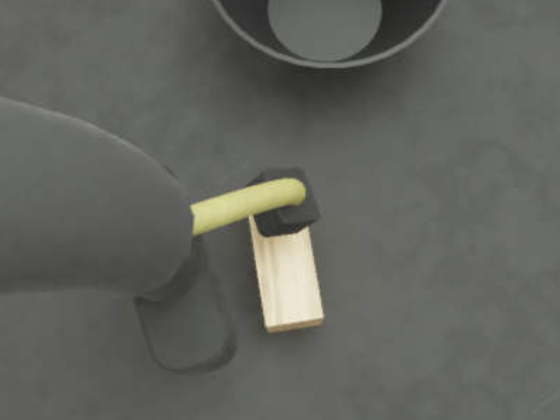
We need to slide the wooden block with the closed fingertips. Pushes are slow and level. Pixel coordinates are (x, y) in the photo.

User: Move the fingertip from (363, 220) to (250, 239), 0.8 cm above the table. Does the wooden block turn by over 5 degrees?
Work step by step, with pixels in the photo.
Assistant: In the photo, it goes mostly left.
The center of mass is at (283, 258). Projected to the push's height, it's at (284, 262).
The push's line passes above the center of mass.
Pushing left, above the center of mass, turns it counterclockwise.
Answer: Yes.
